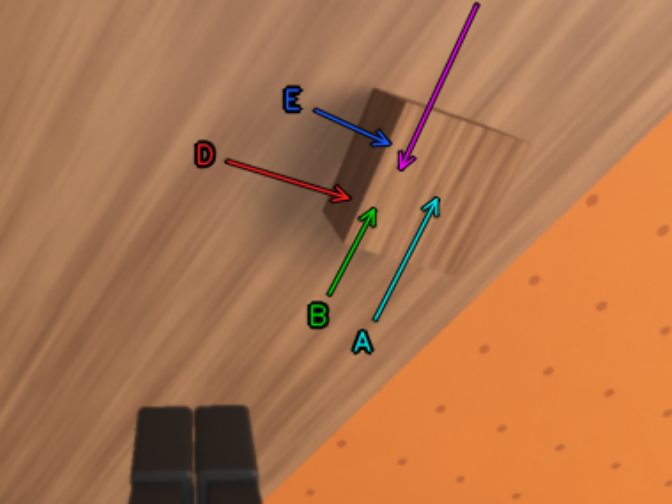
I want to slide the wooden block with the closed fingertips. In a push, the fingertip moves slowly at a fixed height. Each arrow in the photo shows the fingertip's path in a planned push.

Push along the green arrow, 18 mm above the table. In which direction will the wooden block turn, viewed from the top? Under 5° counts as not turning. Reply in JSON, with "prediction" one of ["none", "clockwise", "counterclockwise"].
{"prediction": "clockwise"}

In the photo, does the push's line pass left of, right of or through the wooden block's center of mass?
Left of it

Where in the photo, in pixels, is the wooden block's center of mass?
[415, 182]

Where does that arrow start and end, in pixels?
From [329, 294] to [373, 209]
